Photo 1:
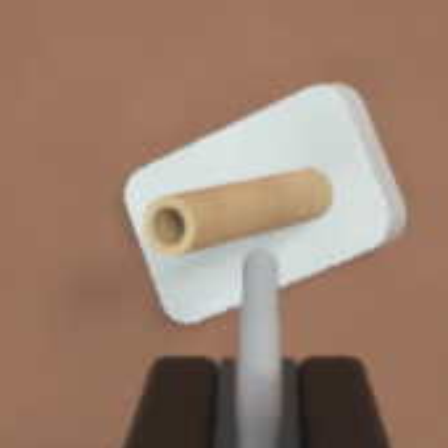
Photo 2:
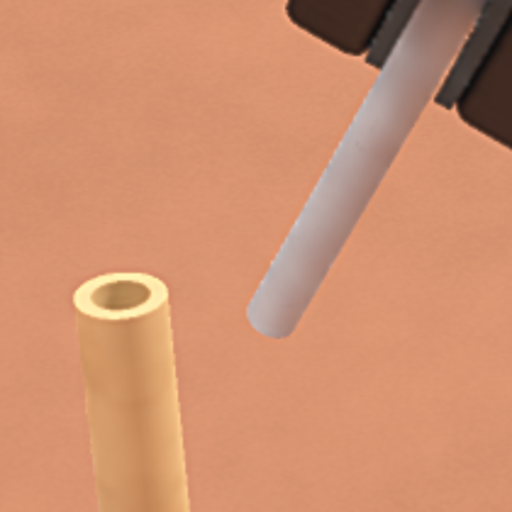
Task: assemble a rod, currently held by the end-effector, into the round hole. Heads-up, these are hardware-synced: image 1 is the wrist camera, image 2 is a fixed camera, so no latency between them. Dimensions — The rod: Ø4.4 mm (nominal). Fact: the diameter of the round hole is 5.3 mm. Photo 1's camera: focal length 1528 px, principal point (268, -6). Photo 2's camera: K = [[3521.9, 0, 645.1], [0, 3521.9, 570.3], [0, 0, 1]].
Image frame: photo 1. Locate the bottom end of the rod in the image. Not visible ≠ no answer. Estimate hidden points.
(260, 264)

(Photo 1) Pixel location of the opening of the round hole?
(168, 226)

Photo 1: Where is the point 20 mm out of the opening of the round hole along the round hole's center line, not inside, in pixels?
(77, 247)

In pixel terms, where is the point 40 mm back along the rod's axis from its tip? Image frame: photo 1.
(258, 422)

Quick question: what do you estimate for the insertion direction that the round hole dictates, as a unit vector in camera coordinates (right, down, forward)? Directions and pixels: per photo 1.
[0.49, 0.01, 0.87]

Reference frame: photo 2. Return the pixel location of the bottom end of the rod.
(271, 317)

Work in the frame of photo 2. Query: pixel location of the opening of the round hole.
(120, 295)

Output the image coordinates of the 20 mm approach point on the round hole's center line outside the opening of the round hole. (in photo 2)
(97, 86)

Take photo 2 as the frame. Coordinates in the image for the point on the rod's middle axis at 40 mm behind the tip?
(446, 13)

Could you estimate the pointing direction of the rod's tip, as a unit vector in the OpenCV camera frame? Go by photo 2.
[-0.41, 0.53, 0.74]

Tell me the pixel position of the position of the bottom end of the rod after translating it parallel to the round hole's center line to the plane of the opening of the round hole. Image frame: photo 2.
(272, 330)

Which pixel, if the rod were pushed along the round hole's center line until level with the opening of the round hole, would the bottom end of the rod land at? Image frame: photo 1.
(265, 263)

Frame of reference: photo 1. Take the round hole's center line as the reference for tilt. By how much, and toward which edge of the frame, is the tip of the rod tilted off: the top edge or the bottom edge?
21° toward the top edge

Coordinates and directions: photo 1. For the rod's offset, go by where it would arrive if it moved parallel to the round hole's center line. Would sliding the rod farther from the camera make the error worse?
No

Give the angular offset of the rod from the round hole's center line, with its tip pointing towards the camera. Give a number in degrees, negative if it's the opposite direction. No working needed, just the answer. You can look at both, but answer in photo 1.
-25

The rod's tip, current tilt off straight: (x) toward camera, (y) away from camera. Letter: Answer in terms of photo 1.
y

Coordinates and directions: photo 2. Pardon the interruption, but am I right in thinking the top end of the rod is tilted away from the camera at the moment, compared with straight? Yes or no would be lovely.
No

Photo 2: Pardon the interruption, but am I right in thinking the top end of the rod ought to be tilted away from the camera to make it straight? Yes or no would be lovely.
Yes
